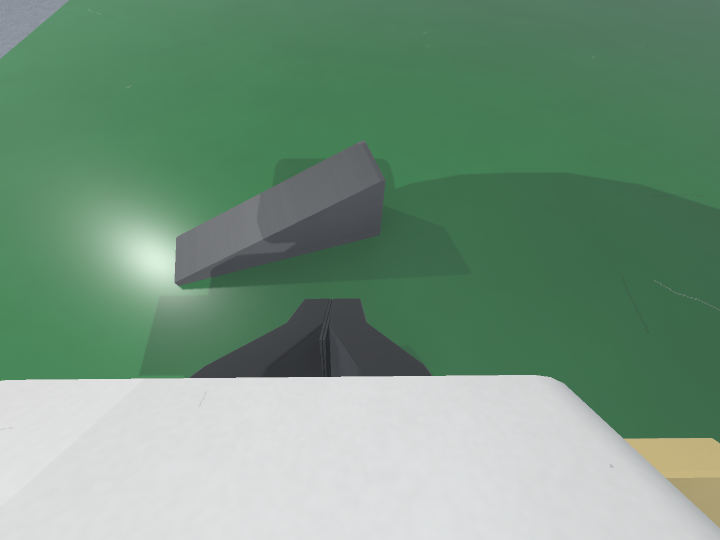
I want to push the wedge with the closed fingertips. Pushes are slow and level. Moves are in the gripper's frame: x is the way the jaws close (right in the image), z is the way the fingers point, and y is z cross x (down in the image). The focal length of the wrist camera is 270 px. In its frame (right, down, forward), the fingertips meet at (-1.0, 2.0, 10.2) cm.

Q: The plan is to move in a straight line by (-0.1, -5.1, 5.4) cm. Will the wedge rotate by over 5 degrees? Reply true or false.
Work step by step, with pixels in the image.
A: The push goes from (333, 324) to (337, 185).
In the image, it goes mostly up.
The center of mass is at (302, 215).
The push's line passes right of the center of mass.
Pushing up, right of the center of mass, turns it counterclockwise.
Answer: true
